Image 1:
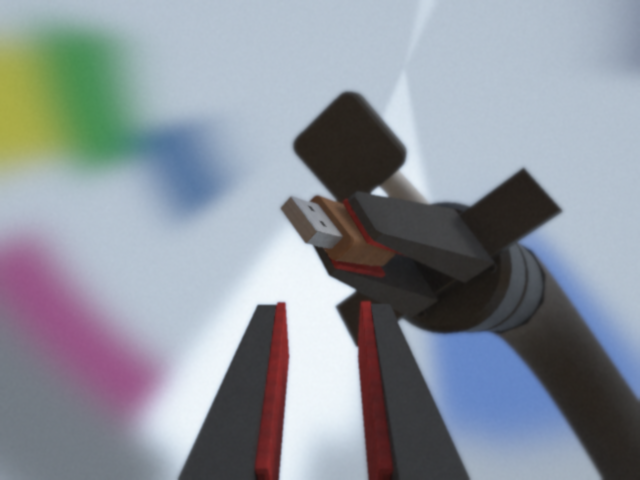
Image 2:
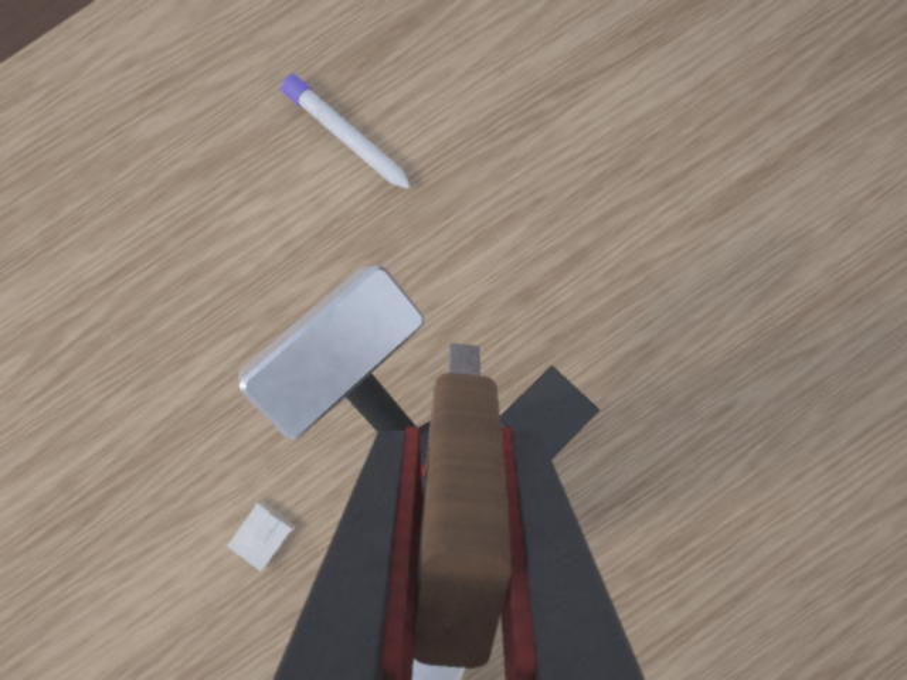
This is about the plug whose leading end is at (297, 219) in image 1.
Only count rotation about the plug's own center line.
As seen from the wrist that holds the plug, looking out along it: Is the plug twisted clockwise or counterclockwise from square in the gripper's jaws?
Clockwise
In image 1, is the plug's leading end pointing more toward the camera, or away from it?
Toward
